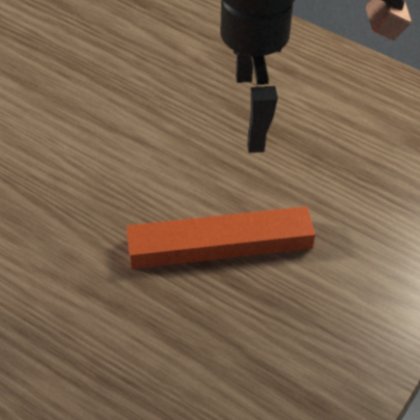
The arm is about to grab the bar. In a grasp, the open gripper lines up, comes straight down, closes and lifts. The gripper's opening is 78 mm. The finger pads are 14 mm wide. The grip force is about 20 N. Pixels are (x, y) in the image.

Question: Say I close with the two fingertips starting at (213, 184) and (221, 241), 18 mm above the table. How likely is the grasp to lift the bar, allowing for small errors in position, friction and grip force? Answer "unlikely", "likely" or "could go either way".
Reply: unlikely
